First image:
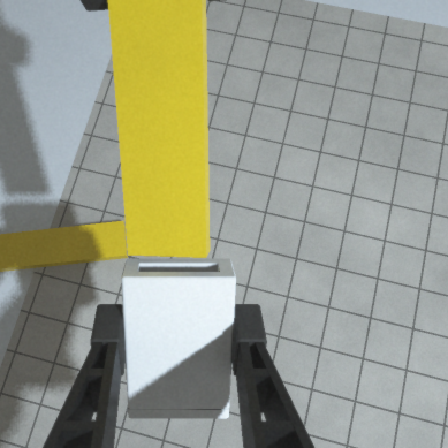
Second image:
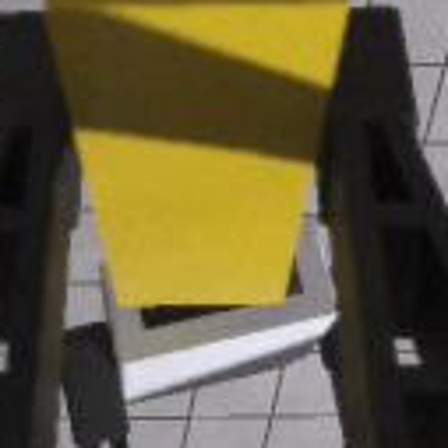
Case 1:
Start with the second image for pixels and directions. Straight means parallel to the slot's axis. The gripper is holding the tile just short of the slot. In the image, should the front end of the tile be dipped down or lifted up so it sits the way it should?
up
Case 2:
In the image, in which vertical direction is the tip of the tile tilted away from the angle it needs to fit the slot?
Down
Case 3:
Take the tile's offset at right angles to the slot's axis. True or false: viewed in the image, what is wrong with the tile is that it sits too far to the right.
False
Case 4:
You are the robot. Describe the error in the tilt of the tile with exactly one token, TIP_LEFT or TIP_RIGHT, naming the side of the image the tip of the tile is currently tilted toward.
TIP_RIGHT
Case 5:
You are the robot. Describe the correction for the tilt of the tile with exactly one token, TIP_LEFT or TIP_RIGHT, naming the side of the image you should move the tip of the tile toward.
TIP_LEFT
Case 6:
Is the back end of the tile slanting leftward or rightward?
It slants leftward.
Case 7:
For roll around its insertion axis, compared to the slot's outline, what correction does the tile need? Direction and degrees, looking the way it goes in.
Counterclockwise 13°
